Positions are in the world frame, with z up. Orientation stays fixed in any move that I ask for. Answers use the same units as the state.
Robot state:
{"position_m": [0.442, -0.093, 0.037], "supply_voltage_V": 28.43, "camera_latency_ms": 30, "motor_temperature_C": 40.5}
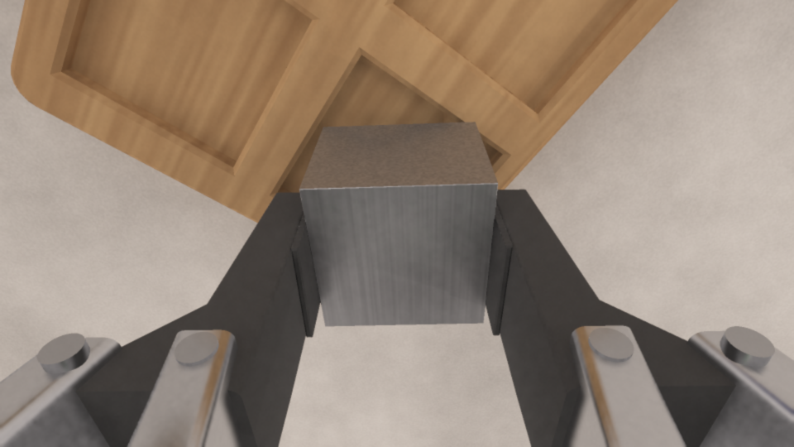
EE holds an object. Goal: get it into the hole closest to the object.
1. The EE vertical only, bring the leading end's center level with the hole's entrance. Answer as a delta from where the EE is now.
[0.000, 0.000, -0.001]
